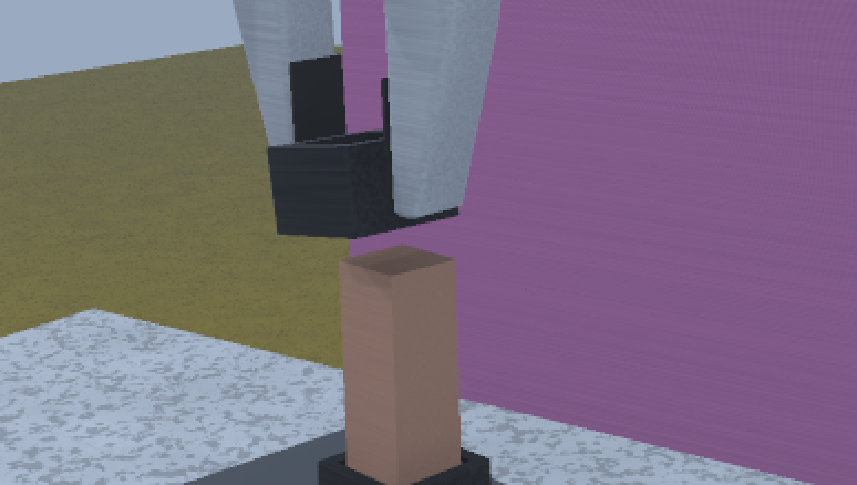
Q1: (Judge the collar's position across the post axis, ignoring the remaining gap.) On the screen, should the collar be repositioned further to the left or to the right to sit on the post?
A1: It should be repositioned further to the right.

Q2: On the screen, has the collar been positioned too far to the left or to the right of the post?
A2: It has been positioned too far to the left.

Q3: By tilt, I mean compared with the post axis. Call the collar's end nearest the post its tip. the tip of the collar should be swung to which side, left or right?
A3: left

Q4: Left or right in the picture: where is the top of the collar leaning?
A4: Left

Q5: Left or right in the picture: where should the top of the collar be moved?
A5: Right

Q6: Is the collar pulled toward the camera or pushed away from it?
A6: pulled

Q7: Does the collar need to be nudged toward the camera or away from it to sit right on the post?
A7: Away from it

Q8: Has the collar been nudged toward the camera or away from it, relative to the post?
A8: Toward it

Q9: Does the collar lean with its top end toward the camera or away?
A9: away

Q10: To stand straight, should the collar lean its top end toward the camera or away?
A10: toward

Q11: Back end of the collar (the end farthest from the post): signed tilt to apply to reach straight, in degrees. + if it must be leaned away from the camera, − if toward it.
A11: -7.0°
